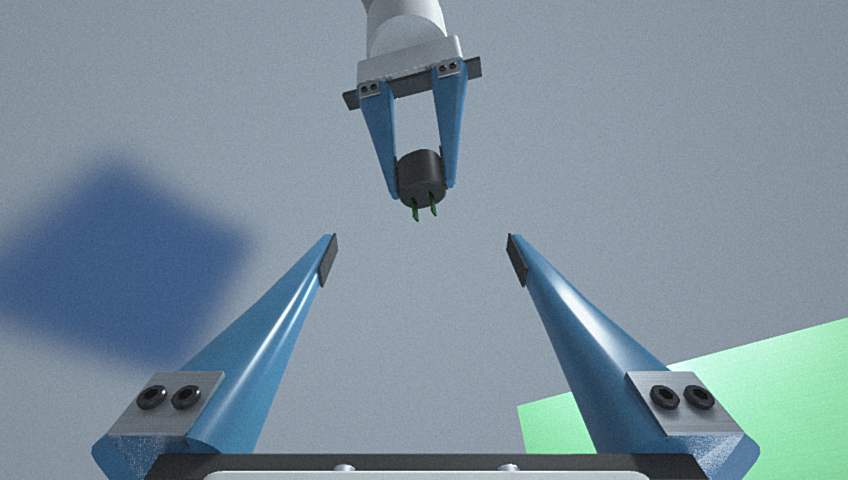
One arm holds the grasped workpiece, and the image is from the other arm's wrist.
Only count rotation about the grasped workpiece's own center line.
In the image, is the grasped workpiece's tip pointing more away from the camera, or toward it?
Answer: toward
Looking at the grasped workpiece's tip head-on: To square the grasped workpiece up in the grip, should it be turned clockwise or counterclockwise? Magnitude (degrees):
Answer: 11.5 deg clockwise
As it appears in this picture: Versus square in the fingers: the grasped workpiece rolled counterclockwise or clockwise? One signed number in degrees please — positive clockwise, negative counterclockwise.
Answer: -11.5
